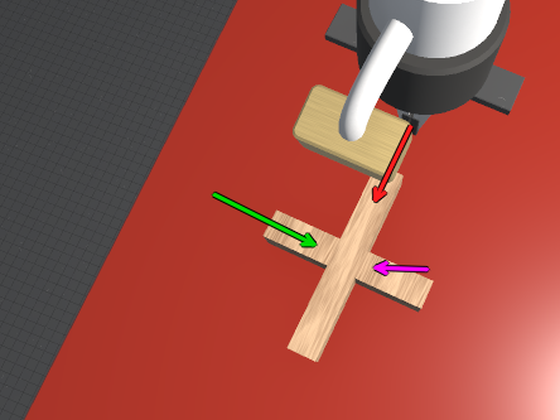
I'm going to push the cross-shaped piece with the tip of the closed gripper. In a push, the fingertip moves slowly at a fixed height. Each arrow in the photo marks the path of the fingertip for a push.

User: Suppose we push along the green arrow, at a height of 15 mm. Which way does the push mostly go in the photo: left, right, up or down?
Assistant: right

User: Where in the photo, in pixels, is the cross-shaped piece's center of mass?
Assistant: (347, 261)

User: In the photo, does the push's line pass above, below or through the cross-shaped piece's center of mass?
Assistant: Through it

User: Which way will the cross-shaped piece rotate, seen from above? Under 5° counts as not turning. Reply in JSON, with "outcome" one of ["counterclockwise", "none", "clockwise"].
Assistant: {"outcome": "none"}
